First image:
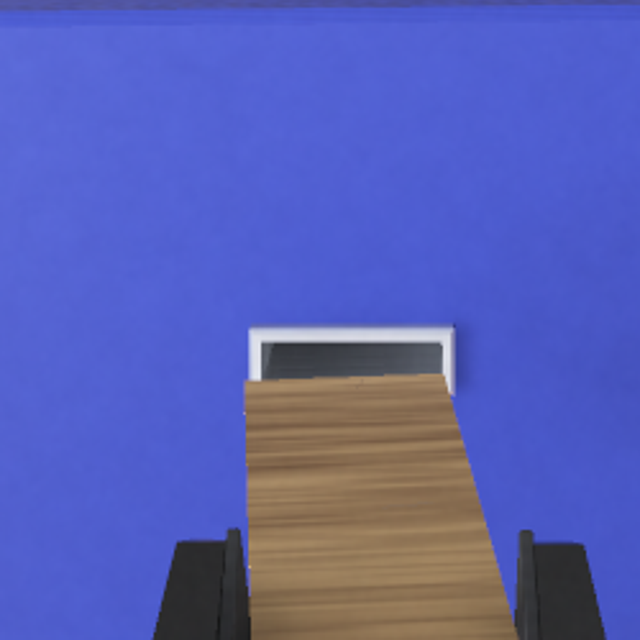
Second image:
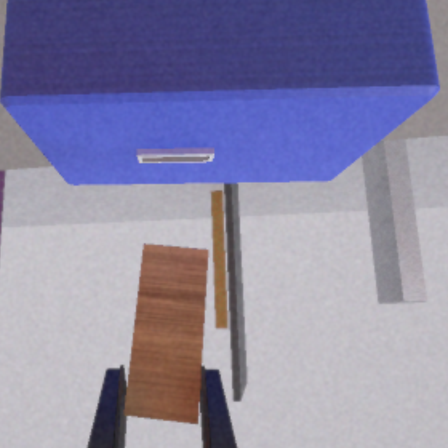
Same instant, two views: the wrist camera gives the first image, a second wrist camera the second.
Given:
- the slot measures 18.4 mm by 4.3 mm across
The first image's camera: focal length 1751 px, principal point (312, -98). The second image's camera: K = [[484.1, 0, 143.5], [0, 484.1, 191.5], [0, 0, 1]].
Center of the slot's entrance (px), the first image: (351, 362)
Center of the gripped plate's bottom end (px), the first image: (344, 394)
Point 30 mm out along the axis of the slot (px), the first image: (339, 461)
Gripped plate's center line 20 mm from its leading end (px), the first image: (362, 512)
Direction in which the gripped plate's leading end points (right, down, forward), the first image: [-0.05, -0.18, 0.98]
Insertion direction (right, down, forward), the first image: [0.06, -0.01, 1.00]
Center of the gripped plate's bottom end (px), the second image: (175, 248)
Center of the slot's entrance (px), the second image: (175, 159)
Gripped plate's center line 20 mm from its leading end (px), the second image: (169, 323)
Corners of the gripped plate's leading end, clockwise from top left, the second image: (143, 243), (208, 249), (207, 252), (144, 246)
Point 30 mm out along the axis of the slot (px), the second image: (177, 269)
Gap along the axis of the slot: 23.9 mm
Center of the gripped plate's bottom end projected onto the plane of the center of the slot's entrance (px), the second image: (174, 163)
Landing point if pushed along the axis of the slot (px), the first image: (353, 325)
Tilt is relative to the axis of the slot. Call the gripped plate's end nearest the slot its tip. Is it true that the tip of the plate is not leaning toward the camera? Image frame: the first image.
No
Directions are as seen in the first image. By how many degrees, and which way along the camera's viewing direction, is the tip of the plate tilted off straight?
9° toward the camera
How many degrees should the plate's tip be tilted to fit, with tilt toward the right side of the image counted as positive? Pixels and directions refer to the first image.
7°
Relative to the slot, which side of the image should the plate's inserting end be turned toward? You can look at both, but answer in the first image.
Right
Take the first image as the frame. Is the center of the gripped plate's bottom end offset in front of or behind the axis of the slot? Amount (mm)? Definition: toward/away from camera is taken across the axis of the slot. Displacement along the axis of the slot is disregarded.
In front, 3.8 mm
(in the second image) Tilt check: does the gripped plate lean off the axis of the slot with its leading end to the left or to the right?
Right
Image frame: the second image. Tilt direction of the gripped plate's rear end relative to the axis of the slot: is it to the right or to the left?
Left
